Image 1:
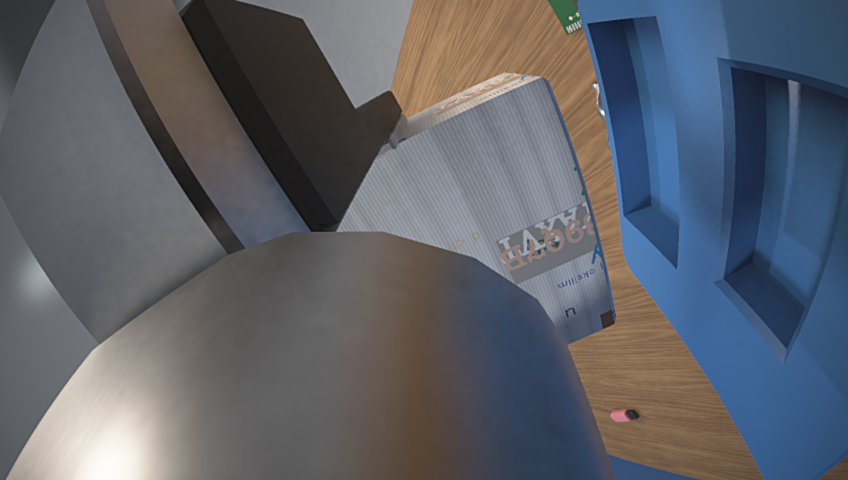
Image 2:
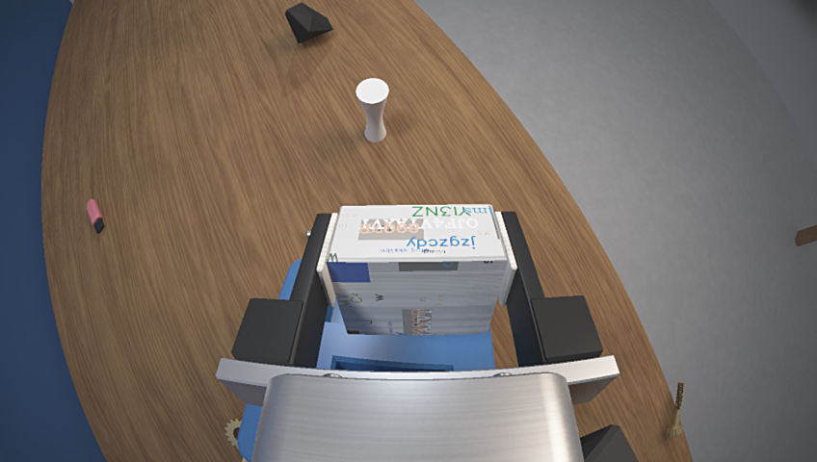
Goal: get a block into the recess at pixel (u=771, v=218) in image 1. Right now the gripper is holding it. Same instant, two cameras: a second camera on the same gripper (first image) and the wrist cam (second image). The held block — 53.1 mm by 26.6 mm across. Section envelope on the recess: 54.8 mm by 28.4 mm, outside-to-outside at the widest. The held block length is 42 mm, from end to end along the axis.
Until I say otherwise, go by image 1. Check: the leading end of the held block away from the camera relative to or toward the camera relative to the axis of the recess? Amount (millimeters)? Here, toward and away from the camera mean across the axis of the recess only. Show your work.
Image 1: leading end at (571, 194), recess at (771, 218)
Image 2: leading end at (417, 308), recess at (390, 392)
Let g be the gap along the axis, d the offset away from image 1's camera, and s the offset downward in image 1
s ≈ -19.3 mm
In image 1 it looks 34.1 mm out along the axis: 0.71 g + 0.7 d + 0.12 s = 34.1
In image 2 it looks 6.4 mm across the axis (right is positive): -0.63 d - 0.78 s = 6.4
Solving: g = 37.7 mm, d = 13.7 mm
Answer: away, 13.7 mm
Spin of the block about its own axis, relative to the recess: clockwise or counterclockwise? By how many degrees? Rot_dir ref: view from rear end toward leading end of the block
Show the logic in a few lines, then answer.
Across its leading end, its midline runs from (526, 77) to (596, 284)
Matched to the recess, that would run from (527, 77) to (595, 282)
So it's rolled about 1° counterclockwise
Answer: counterclockwise, 1°
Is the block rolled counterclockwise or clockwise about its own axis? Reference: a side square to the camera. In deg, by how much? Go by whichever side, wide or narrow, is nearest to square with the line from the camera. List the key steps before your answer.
Across its leading end, its midline runs from (526, 77) to (596, 284)
Square to the camera, that would run from (517, 87) to (614, 306)
So it's rolled about 28° clockwise
Answer: clockwise, 28°
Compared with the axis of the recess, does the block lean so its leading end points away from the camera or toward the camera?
toward
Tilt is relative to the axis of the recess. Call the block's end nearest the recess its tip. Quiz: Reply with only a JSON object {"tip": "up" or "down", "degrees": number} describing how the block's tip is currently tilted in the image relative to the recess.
{"tip": "up", "degrees": 5}
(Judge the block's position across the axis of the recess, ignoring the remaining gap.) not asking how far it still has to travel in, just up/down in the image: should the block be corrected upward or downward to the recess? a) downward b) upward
a
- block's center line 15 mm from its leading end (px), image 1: (506, 223)
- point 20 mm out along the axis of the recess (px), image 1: (705, 251)
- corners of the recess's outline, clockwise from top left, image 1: (724, 68), (843, 100), (781, 353), (718, 281)
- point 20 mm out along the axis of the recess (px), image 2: (392, 375)
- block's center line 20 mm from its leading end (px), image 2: (416, 275)
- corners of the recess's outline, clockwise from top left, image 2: (336, 359), (449, 368), (450, 423), (326, 414)
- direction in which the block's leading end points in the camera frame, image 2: [0.02, 0.75, 0.66]
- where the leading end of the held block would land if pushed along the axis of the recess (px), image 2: (409, 351)
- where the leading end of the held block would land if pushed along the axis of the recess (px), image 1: (706, 148)
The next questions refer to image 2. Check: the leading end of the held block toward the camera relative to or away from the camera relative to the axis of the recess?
away
